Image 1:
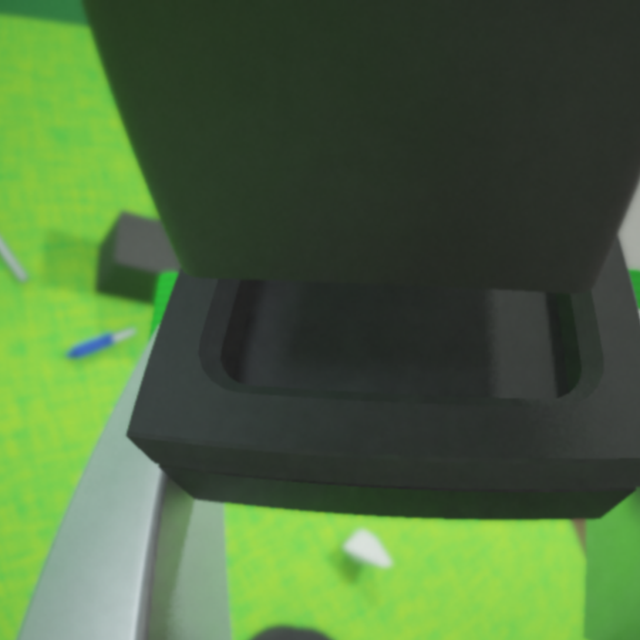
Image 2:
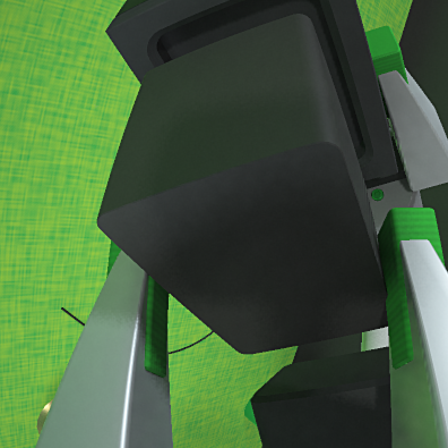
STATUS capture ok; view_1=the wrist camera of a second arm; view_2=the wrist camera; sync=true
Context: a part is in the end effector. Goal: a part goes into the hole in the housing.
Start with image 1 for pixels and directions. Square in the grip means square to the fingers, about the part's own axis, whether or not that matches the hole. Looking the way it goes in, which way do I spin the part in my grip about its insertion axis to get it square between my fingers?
Clockwise

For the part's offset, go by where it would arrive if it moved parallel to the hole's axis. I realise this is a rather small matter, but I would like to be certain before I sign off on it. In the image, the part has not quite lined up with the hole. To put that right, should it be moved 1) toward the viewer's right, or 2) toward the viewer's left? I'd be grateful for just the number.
1
